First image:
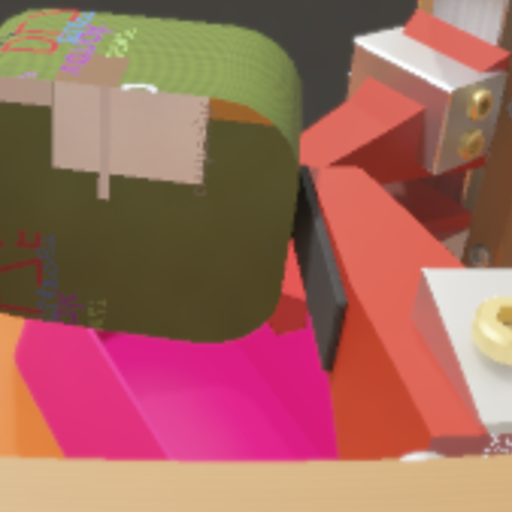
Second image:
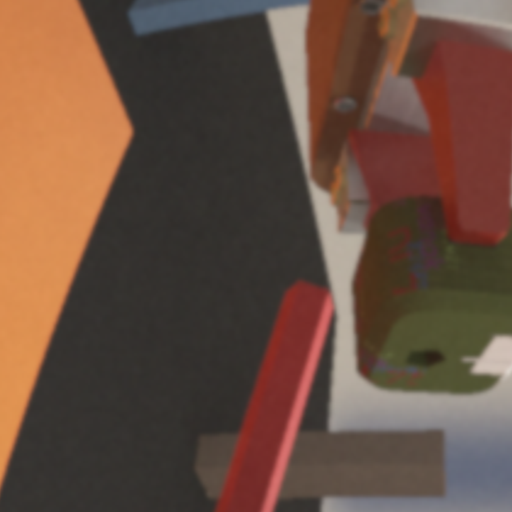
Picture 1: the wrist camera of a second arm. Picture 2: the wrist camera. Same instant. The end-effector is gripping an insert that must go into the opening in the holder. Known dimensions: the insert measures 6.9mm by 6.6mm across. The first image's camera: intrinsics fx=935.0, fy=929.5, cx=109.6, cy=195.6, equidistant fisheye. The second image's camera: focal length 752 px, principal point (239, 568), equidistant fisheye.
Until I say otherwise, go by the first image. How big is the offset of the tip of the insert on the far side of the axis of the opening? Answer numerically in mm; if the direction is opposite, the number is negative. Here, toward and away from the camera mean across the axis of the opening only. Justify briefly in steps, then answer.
The first image: leading end at (286, 313), opening at (131, 154)
The second image: leading end at (311, 294), opening at (425, 358)
Let g be the gap along the axis, d the offset away from the first image's camera, and s the offset to the right in the first image
s ≈ 22.7 mm
In the first image it looks -12.7 mm out along the axis: 0.52 g - 0.84 d + 0.17 s = -12.7
In the second image it looks -10.5 mm out along the axis: 0.9 g - 0.09 d - 0.42 s = -10.5
Solving: g = 1.0 mm, d = 20.3 mm
Final answer: +20.3
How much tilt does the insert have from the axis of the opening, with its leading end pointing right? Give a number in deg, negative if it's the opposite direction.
0
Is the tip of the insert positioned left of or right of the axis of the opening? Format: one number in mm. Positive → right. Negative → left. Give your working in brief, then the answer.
Leading end at (286, 313), opening at (131, 154)
Gap along the axis ≈ 1.1 mm
Pushed straight in, it lands at (285, 318)
Its miss has a component of 182.2 px right
Scale that way ≈ 8.03 px/mm
Offset = 182.2 / 8.03 = 22.7 mm
Final answer: +22.7
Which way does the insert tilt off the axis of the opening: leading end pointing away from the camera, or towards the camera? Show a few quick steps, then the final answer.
Leading end at (286, 313)
10 mm back along its center line: (284, 286)
If it were straight, that would be at (289, 269)
The difference has a component of 16.3 px away from the camera
At about 5.7 px/mm, that's 16.3 / 5.7 = 2.9 mm
Its back end leans asin(2.9 / 10) = 17° that way, so its leading end points towards the camera
Final answer: Towards
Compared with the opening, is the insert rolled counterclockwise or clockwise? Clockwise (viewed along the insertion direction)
Clockwise
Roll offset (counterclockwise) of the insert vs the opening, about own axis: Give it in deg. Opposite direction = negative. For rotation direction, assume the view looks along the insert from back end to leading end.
-22
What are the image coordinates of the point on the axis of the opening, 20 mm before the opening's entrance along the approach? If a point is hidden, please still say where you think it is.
(157, 84)
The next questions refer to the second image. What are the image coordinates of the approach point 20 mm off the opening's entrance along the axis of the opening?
(434, 469)
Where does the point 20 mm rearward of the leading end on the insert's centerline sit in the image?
(272, 419)
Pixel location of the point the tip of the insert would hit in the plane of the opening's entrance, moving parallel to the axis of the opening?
(311, 287)
